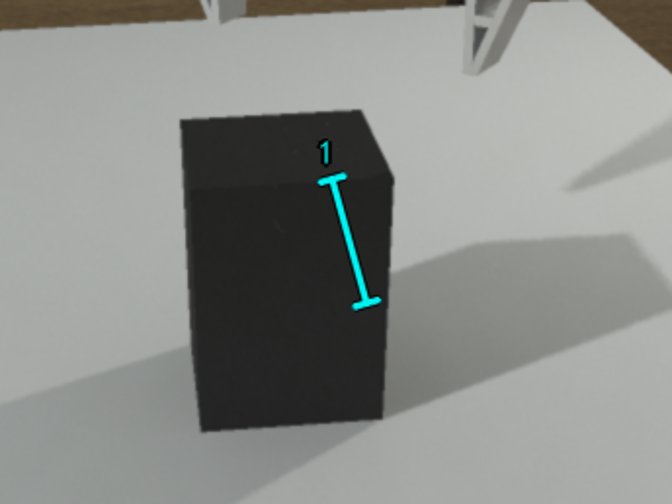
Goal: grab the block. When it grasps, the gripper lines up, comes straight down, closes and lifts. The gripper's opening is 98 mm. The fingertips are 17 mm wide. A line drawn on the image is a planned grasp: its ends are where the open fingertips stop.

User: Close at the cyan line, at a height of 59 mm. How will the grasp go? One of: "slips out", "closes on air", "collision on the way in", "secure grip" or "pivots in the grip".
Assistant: secure grip
